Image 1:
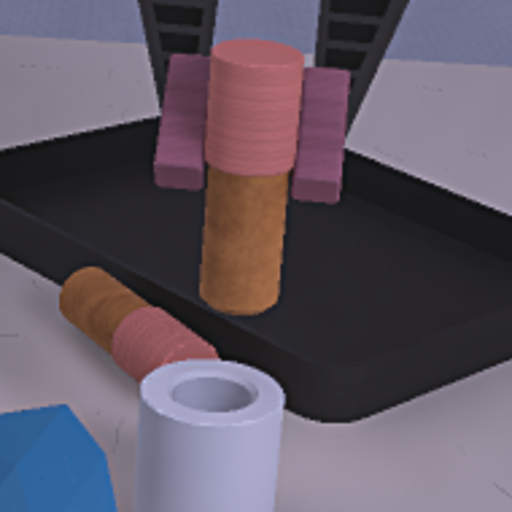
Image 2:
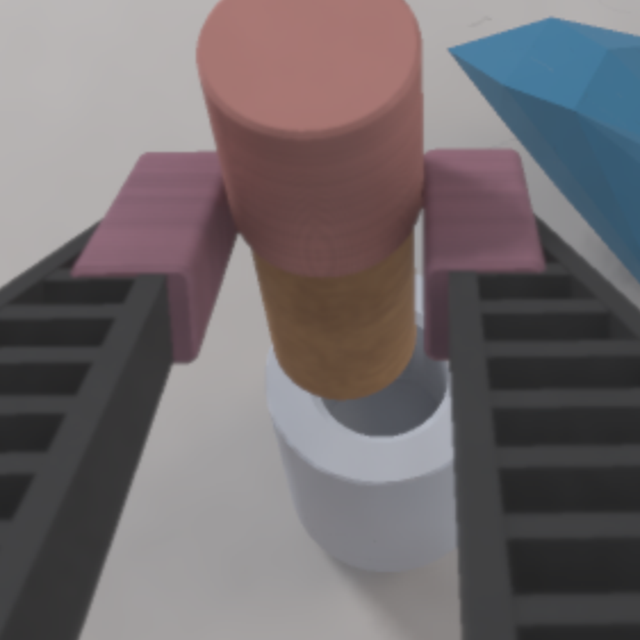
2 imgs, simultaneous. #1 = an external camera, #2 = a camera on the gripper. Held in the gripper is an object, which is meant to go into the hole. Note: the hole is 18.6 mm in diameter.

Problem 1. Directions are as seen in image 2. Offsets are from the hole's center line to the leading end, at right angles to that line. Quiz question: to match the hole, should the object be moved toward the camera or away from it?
Away from it
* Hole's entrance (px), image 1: (212, 390)
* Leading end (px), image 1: (238, 302)
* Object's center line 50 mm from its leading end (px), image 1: (255, 92)
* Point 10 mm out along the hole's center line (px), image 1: (215, 351)
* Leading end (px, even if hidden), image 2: (345, 340)
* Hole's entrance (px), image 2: (382, 371)
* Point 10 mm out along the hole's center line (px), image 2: (380, 339)
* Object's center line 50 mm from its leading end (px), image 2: (316, 104)
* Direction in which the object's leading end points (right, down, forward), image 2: [-0.01, 0.55, 0.83]
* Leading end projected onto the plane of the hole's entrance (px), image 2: (353, 405)
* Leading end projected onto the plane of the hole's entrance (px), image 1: (231, 382)

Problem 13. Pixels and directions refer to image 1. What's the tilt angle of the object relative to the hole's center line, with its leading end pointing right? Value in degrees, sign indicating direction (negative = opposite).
0
